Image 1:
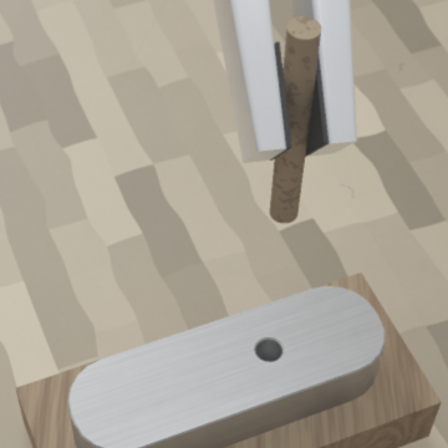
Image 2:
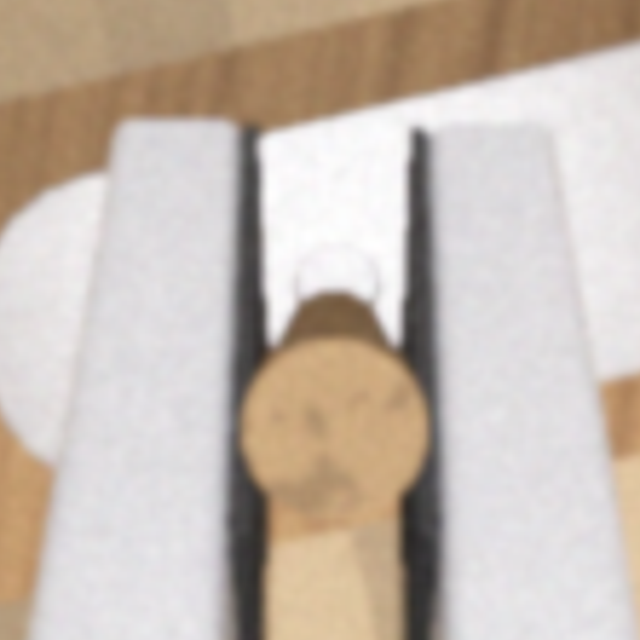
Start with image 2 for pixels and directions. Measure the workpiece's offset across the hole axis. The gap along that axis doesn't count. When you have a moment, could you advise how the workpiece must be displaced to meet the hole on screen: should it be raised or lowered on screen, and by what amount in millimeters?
Raised, 1.2 mm
